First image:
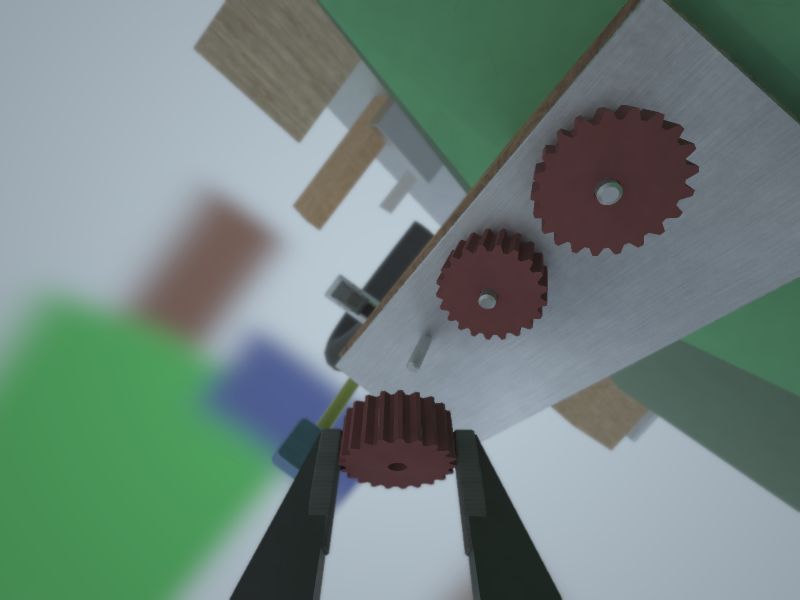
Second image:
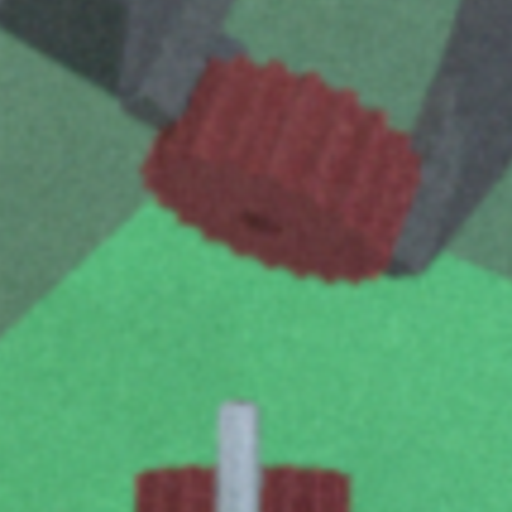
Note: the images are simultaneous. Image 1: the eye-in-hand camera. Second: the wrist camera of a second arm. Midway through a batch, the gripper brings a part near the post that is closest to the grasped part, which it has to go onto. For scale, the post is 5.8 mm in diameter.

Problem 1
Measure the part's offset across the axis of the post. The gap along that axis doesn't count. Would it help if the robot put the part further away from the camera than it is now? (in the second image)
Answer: No
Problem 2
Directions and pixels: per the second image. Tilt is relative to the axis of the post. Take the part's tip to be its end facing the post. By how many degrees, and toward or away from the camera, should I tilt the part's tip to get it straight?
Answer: 3 degrees, away from the camera.
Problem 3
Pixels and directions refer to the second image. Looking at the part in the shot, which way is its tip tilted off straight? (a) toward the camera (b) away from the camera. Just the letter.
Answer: a
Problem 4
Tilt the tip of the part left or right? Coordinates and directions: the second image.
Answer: Right
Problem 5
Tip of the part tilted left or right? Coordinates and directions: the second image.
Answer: Left
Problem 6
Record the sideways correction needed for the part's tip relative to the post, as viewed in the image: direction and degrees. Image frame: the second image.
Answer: Right, 22°
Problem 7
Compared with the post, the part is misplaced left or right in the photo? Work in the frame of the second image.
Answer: Right
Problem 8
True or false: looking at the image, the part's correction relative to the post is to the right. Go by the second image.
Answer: False
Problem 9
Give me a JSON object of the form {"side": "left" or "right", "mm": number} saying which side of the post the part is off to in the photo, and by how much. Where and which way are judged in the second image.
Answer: {"side": "right", "mm": 3.1}
